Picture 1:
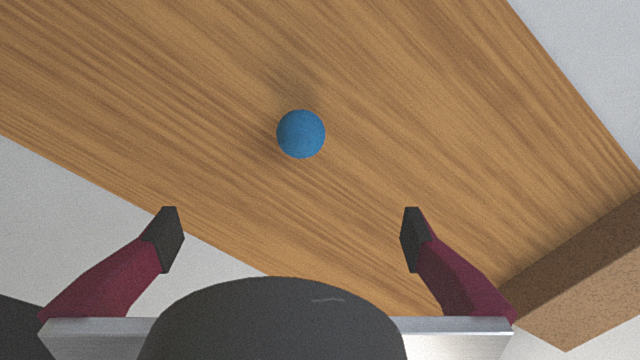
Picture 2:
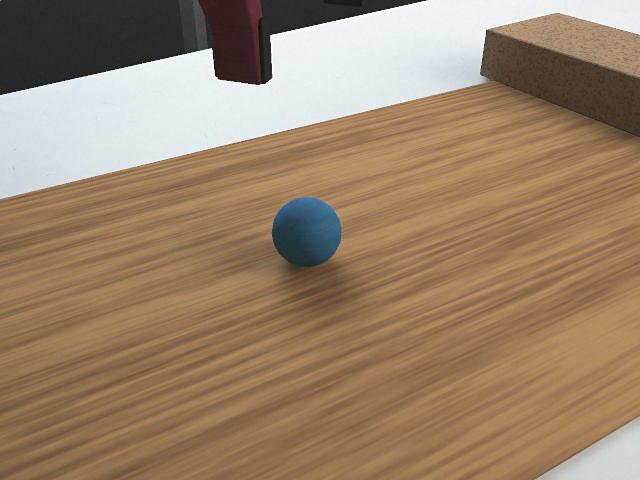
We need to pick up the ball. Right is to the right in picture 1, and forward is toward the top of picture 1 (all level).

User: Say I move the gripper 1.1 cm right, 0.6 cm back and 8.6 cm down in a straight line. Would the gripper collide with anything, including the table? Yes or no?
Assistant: No
